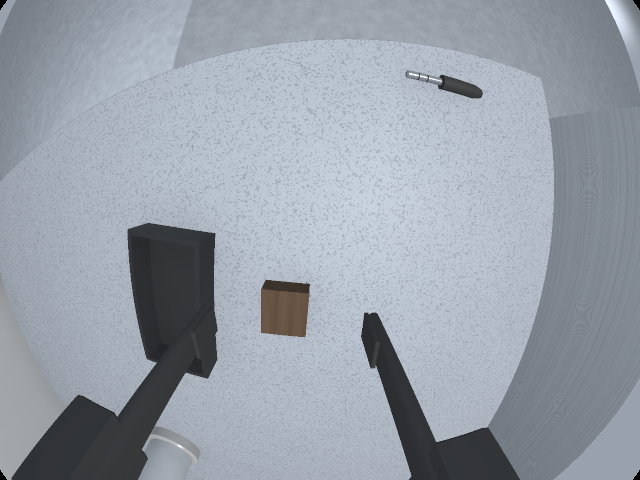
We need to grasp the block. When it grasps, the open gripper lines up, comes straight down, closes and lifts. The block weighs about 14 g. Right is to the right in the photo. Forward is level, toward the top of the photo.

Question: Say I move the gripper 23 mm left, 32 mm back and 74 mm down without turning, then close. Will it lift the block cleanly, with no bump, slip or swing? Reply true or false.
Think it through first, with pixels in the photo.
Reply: Open fingertips: [228, 303] and [313, 308]
Their height above the table: 5 mm
Way in: clear.
The fingers overlap it by 13 mm from their tips.
Width at the pads: 33 mm
Once gripped, the pads press on it head-on.
Weight: about 14 g
Center of mass: [285, 308], 1 mm horizontally from the middle of where it's gripped
The pads can hold that.
Answer: true
